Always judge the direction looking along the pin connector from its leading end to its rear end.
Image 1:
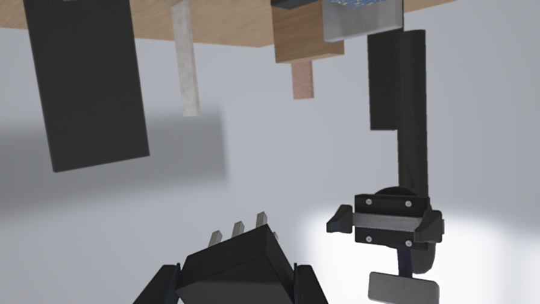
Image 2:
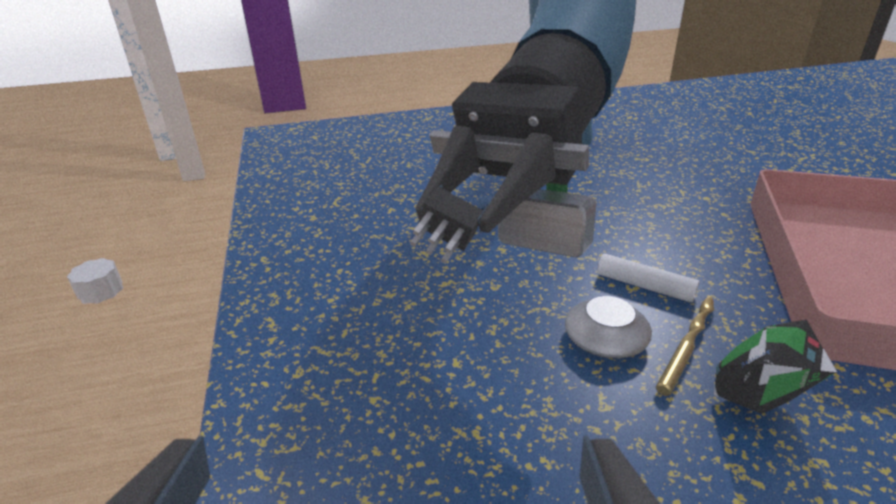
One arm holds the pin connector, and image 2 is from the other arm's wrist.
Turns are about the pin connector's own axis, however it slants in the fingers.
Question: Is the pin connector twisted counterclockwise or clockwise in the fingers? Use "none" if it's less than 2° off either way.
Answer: Clockwise

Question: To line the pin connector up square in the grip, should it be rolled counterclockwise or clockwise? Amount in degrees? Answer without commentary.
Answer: Counterclockwise, 26°
